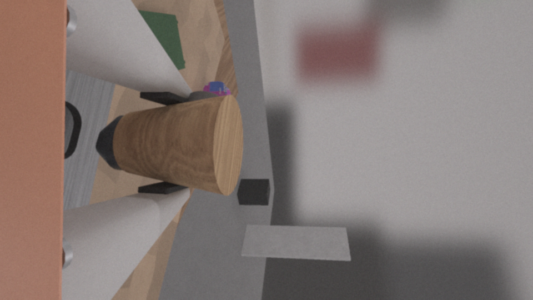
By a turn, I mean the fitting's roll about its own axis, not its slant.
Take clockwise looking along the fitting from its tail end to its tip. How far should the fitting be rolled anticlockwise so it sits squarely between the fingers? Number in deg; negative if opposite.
20
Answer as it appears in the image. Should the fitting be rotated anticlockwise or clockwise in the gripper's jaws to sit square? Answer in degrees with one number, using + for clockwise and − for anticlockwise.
-20
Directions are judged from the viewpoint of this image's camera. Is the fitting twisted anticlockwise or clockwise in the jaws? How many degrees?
20 degrees clockwise
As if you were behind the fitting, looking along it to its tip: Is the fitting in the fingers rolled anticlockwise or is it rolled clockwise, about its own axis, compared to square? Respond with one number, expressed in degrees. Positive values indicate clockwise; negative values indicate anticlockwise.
20
